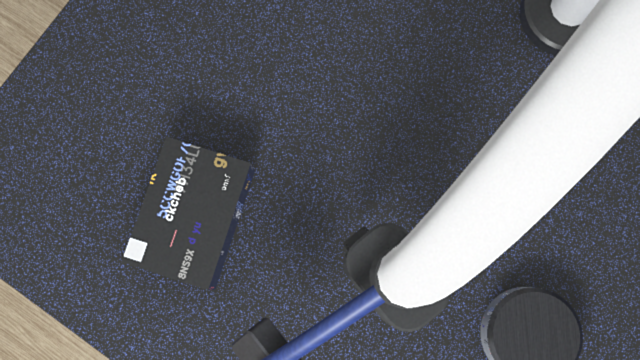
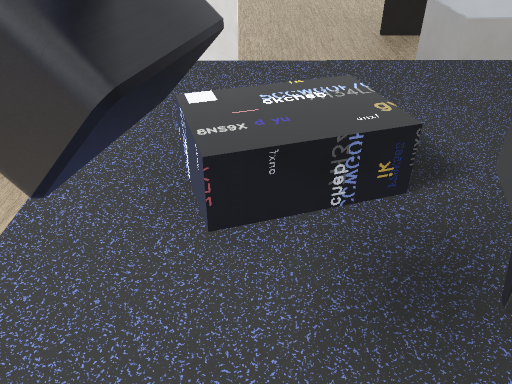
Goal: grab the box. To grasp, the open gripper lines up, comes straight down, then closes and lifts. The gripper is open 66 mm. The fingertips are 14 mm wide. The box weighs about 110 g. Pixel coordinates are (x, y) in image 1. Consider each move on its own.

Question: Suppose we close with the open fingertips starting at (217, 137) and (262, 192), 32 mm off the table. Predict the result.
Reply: It slips out as the fingers close.

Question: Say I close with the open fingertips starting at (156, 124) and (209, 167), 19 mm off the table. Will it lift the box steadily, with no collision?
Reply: No
